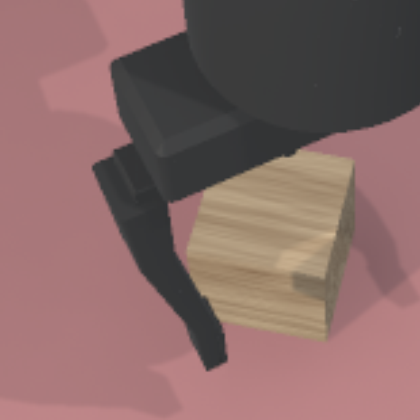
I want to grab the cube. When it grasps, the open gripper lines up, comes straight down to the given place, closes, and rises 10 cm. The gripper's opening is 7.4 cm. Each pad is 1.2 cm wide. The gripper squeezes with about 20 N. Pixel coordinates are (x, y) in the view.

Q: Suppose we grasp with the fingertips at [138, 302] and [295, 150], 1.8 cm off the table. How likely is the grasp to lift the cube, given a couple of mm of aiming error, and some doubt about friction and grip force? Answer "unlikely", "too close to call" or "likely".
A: unlikely
